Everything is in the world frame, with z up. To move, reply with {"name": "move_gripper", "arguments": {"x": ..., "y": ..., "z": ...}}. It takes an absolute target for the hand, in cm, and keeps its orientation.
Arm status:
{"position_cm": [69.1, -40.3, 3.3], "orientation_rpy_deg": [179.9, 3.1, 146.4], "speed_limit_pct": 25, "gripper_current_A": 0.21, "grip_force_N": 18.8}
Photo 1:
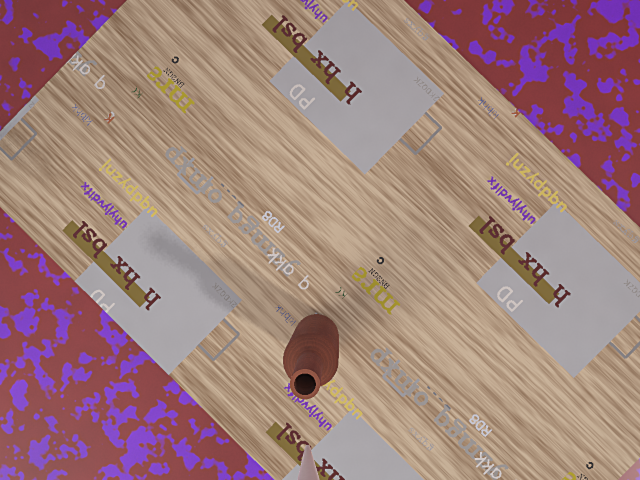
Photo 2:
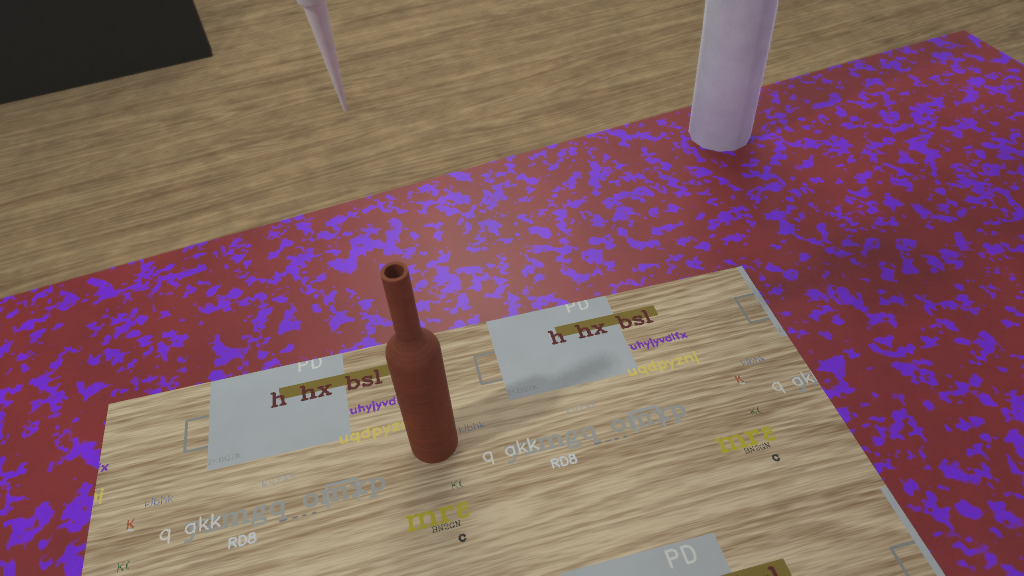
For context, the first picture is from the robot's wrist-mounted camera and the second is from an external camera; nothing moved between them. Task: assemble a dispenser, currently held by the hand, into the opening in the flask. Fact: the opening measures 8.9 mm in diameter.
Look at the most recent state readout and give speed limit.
25%
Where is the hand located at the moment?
[69.1, -40.3, 3.3]
